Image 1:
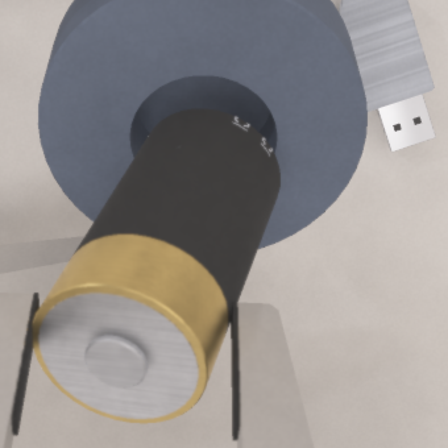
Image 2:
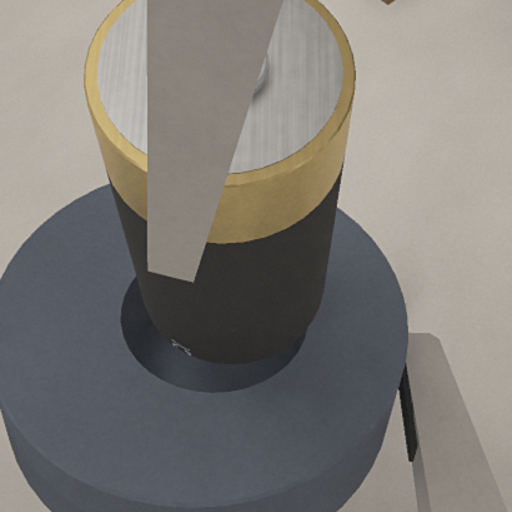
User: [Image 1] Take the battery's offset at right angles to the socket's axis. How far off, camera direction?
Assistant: 2 mm too far from the camera.

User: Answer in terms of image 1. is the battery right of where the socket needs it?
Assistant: yes

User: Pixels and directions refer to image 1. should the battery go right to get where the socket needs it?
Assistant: no

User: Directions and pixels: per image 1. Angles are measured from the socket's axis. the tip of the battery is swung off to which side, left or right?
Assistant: right

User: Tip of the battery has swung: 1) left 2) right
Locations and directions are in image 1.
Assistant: 2
